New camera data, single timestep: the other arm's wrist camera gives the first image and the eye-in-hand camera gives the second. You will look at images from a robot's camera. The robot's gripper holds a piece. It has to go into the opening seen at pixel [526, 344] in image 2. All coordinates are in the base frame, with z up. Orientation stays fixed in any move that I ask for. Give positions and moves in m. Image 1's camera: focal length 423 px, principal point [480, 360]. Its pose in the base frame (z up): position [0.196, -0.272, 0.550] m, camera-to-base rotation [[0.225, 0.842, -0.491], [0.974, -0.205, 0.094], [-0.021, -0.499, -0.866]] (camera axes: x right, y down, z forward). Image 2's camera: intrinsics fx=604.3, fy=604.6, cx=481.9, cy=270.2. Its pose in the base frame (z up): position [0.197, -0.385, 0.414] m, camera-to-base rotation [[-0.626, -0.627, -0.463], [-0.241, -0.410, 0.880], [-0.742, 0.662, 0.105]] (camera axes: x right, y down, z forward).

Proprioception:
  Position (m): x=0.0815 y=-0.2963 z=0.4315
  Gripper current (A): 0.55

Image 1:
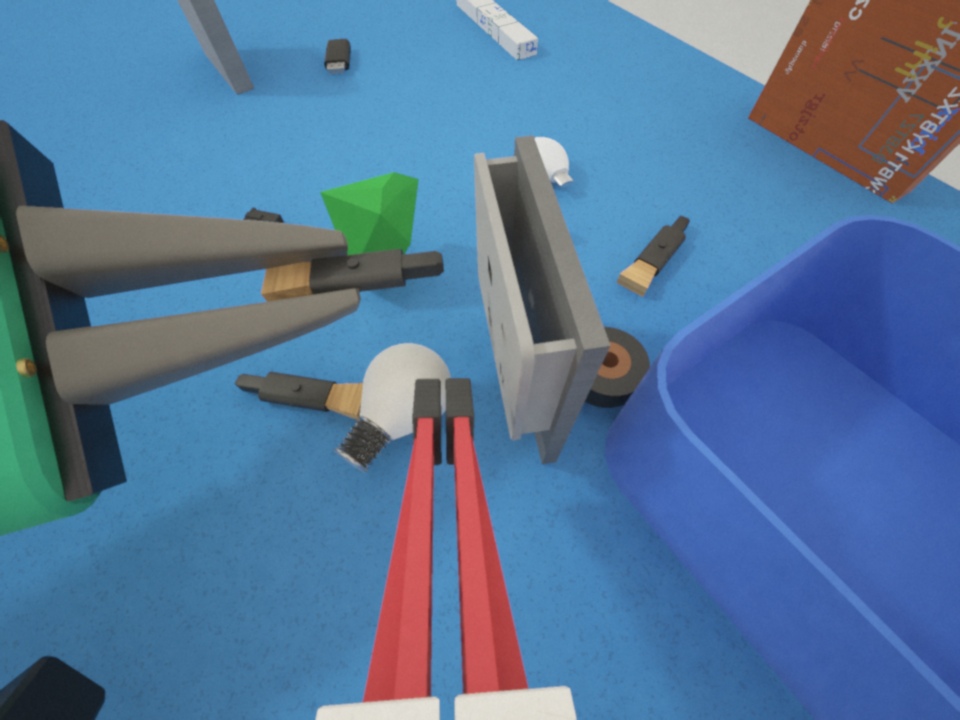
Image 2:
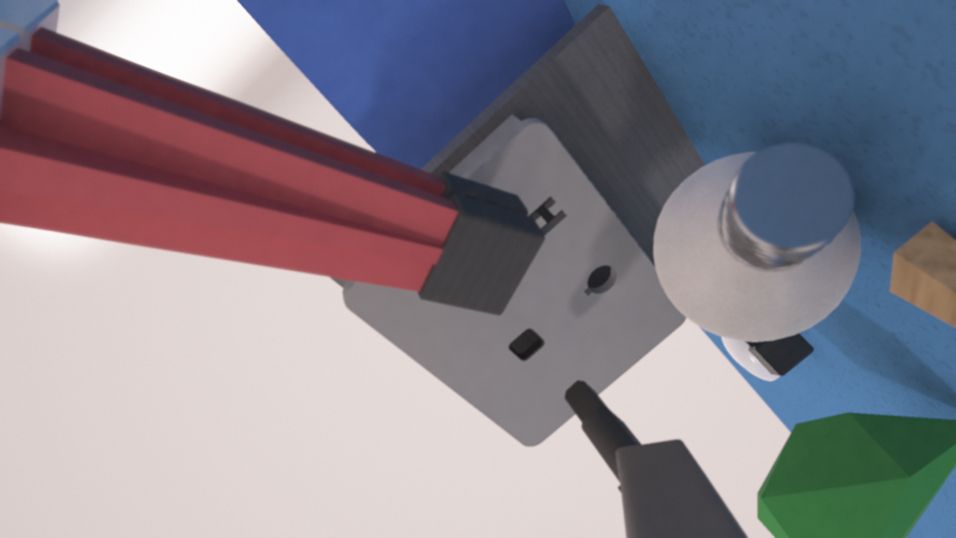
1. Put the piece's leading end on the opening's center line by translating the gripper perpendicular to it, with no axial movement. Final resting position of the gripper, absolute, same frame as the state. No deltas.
x=0.0909 y=-0.2970 z=0.4345
